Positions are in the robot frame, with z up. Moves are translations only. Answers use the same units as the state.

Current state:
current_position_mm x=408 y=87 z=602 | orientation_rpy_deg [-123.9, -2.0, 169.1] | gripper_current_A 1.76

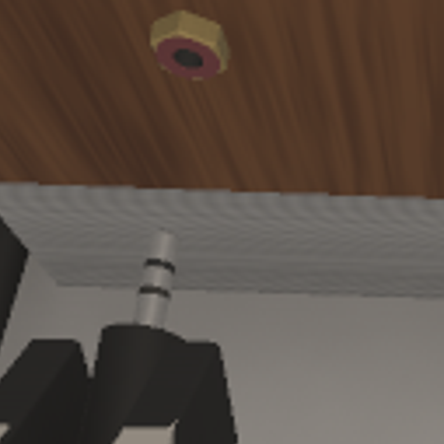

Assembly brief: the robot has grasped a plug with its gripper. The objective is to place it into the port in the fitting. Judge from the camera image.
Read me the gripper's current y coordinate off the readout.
87
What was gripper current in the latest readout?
1.76 A
